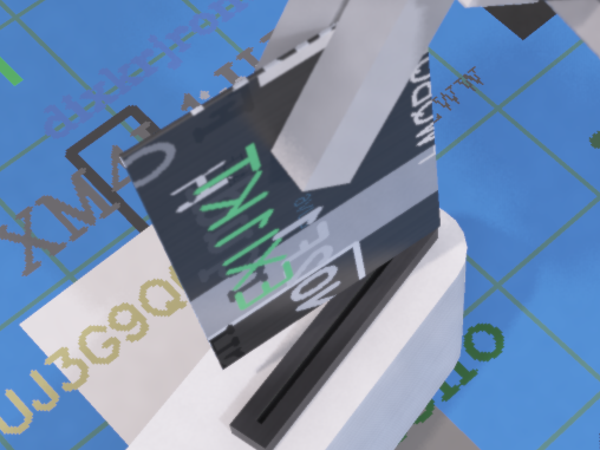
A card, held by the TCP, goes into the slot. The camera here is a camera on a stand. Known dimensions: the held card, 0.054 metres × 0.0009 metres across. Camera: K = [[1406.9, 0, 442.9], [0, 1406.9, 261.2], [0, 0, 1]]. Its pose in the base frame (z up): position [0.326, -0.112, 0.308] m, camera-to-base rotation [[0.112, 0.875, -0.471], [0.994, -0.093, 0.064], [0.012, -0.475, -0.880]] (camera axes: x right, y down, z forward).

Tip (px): [333, 295]
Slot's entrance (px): [337, 322]
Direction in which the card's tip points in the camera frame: [0.03, 0.43, 0.90]
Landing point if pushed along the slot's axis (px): [335, 317]
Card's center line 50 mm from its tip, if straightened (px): [316, 164]
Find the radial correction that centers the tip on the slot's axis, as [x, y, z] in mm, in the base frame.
[1.2, 0.3, 0.0]
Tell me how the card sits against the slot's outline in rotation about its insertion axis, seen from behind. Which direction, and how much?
Clockwise, 20 degrees
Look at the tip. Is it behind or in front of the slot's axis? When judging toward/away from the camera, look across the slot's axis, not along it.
Behind
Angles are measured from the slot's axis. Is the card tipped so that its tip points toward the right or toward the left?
Its tip points toward the right.
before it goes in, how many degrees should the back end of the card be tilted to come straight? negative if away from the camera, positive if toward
-3°
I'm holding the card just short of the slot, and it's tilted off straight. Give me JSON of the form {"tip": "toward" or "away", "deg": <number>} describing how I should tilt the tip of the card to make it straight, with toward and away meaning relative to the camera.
{"tip": "toward", "deg": 3}
